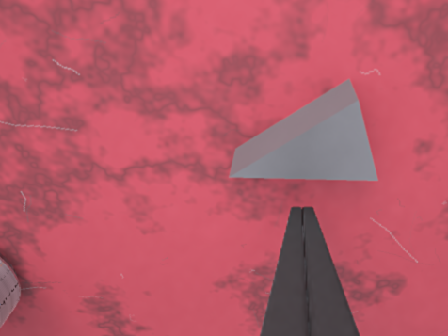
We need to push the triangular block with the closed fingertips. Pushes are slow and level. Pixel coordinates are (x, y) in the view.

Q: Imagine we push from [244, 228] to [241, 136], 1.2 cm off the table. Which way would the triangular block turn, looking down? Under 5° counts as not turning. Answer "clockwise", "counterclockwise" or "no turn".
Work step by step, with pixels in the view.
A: In the view, it goes mostly up.
The center of mass is at [318, 140].
The push's line passes left of the center of mass.
Pushing up, left of the center of mass, turns it clockwise.
Answer: clockwise
